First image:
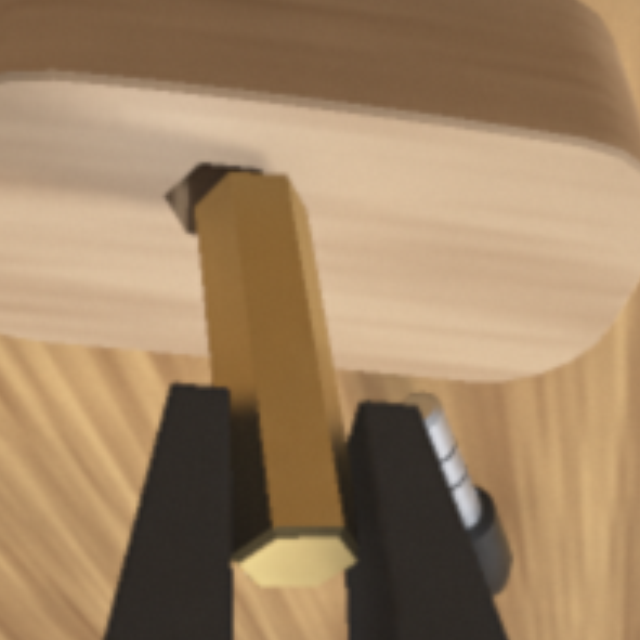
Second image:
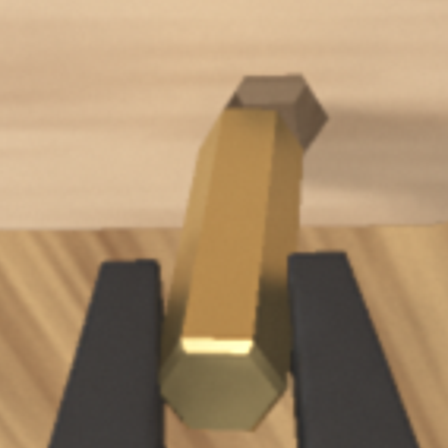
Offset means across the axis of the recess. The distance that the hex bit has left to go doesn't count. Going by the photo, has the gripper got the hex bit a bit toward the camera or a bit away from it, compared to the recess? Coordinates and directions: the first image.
A bit toward the camera, 1.6 mm.
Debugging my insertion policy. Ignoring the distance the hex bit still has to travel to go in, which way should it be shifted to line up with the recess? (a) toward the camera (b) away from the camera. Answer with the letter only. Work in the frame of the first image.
b
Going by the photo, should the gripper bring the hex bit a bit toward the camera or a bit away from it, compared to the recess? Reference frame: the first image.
A bit away from the camera, 1.6 mm.
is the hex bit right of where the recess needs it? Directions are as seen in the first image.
yes
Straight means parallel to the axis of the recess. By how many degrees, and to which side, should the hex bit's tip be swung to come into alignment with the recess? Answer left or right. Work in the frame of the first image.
5 degrees, right
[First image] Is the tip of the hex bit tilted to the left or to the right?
The tip is tilted to the left.
